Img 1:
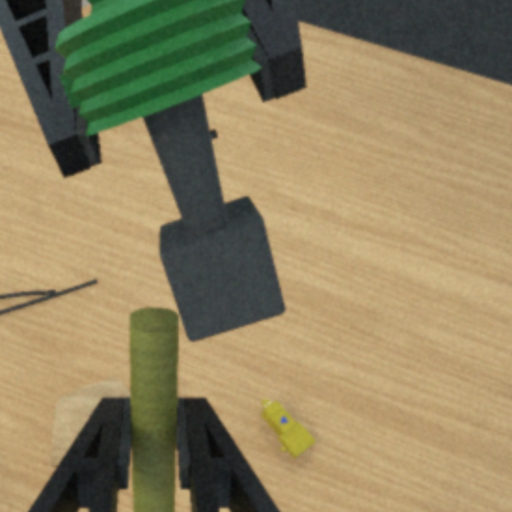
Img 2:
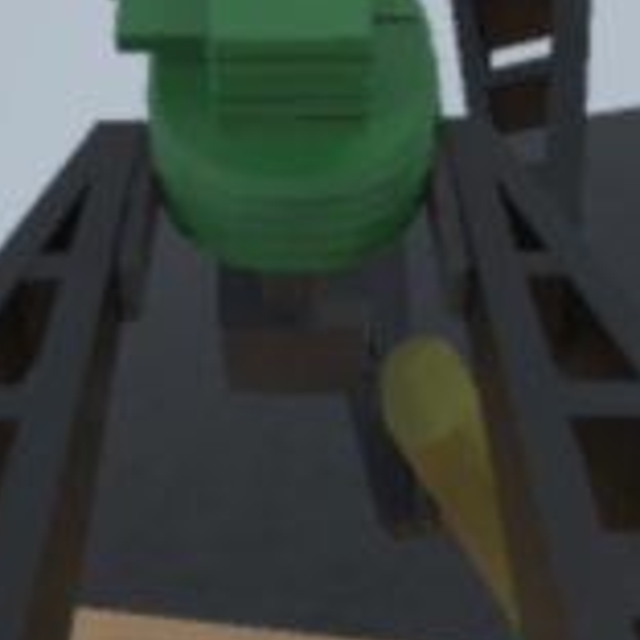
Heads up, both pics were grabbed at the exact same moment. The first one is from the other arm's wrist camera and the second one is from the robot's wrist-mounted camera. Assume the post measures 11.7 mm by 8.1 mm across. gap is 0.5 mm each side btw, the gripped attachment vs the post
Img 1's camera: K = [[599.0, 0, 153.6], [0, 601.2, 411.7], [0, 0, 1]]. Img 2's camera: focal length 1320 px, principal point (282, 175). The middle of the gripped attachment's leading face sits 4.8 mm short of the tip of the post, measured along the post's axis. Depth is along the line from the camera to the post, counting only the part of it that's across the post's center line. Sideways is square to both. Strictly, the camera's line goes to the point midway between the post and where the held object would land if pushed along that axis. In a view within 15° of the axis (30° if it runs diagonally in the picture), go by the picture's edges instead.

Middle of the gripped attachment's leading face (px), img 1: (231, 307)
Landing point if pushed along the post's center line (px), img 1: (229, 337)
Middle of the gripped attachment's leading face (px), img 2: (293, 317)
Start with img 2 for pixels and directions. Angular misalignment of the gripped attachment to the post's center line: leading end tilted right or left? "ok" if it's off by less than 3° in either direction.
Left
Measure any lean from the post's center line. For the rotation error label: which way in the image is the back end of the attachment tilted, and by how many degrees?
Right, 17°
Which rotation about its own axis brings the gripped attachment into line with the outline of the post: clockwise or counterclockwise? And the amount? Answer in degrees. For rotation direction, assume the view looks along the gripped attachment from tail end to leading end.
Counterclockwise, 1°
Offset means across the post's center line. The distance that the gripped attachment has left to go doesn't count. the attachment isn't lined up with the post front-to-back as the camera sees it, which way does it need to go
forward, toward the camera
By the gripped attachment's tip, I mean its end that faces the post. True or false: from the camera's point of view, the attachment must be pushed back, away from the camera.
False
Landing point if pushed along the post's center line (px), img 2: (308, 340)
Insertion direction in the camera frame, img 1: [0.00, 0.87, 0.49]
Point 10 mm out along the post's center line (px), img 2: (394, 341)
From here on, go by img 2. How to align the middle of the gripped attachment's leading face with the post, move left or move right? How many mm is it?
Right, 7.1 mm
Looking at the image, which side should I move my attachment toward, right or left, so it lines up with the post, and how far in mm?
Right, 7.1 mm
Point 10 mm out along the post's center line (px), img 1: (154, 258)
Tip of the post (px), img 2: (421, 389)
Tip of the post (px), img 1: (154, 319)
